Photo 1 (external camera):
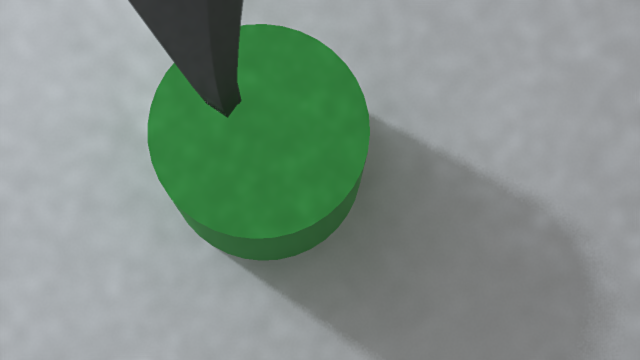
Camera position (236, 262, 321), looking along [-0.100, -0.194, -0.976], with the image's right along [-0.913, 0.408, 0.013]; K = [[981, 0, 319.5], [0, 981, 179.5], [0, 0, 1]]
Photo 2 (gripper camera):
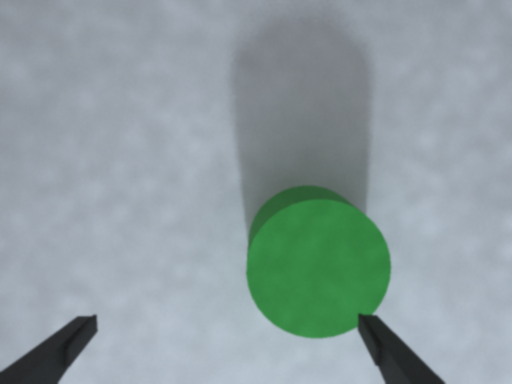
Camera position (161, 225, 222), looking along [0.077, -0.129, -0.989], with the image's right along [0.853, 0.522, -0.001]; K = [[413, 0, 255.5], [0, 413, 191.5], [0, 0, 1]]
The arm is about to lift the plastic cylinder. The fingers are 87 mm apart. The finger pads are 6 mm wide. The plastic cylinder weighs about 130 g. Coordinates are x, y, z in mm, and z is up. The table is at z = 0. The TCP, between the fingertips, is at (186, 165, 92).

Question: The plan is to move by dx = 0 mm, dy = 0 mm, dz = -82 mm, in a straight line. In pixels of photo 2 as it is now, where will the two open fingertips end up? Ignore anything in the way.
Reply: (156, 251) and (320, 250)

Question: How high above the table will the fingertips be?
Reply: 11 mm

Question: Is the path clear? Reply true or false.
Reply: false

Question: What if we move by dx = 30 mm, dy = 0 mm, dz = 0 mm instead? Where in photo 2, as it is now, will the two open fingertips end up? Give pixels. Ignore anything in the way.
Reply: (175, 365) and (431, 365)

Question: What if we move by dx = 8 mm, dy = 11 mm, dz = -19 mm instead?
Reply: (148, 286) and (378, 285)

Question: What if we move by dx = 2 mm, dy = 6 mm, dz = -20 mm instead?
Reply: (129, 288) and (357, 287)

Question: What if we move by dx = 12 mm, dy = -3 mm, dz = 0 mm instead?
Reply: (125, 347) and (383, 346)

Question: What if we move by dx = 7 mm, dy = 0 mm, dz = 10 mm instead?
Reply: (105, 349) and (384, 348)
